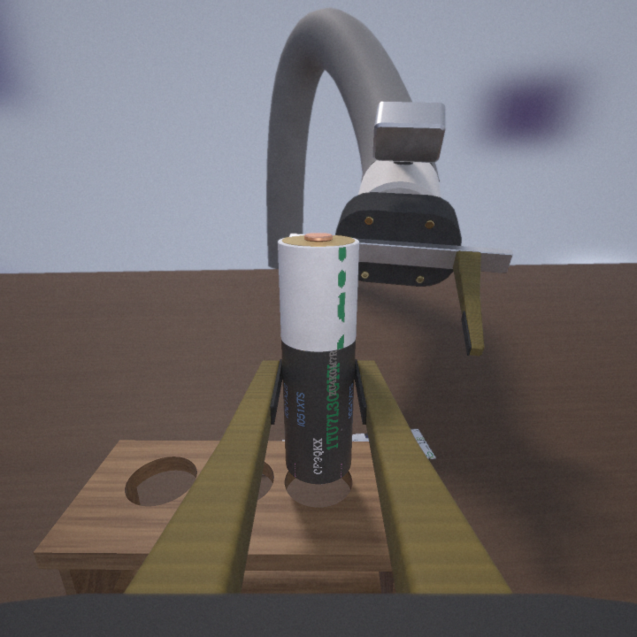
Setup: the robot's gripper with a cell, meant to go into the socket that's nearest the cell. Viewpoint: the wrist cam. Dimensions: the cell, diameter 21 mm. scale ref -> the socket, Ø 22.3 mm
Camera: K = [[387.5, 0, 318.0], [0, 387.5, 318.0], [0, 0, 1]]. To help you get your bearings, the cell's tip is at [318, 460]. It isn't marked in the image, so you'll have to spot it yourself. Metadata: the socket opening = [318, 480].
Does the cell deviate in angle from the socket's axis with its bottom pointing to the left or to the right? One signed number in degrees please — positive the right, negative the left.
0
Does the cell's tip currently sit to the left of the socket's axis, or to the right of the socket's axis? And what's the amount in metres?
0.0000 m
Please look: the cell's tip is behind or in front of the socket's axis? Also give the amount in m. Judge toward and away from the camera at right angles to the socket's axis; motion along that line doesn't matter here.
0.0005 m in front
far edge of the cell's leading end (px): [318, 440]
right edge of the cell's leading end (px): [351, 460]
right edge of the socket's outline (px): [352, 480]
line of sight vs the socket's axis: 47°
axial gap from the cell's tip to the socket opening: 0.0083 m
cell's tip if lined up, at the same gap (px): [318, 459]
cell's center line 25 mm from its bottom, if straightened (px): [318, 392]
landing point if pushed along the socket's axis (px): [318, 481]
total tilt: 0°
